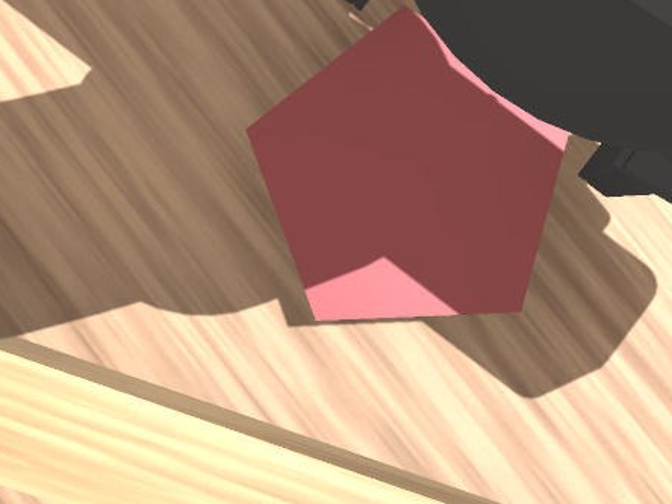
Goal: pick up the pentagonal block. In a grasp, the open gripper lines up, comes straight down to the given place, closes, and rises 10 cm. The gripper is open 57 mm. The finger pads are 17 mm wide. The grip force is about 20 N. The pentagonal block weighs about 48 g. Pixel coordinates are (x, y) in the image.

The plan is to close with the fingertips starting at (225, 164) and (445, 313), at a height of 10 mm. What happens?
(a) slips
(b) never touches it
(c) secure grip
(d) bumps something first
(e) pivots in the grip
d
